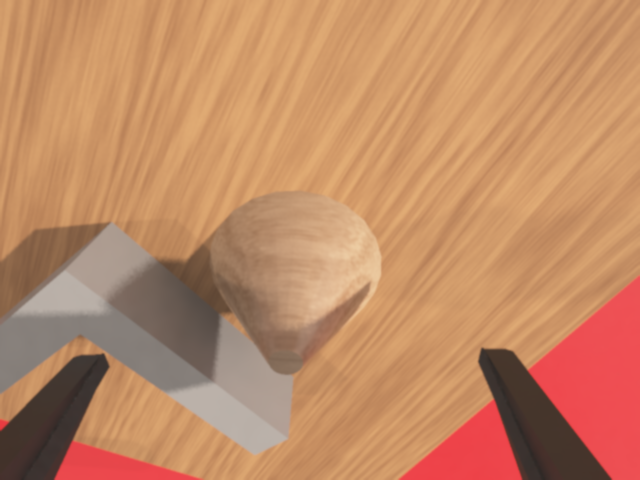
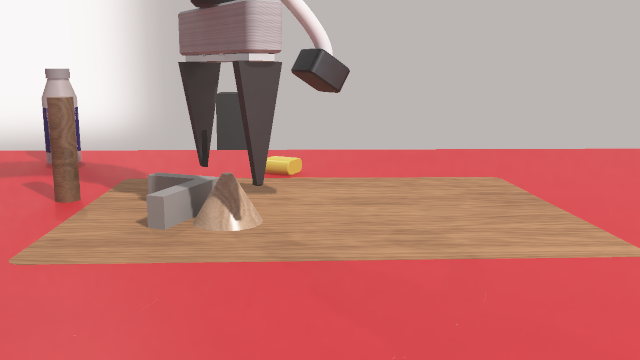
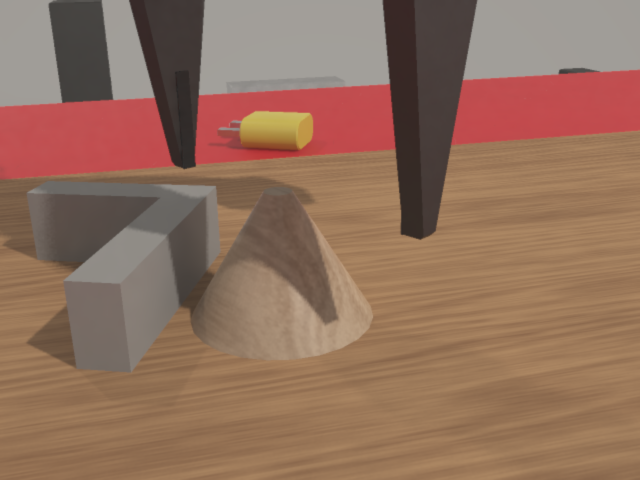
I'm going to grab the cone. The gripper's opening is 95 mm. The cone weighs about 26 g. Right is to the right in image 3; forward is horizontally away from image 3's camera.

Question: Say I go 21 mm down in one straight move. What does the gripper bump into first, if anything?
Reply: The L-shaped part
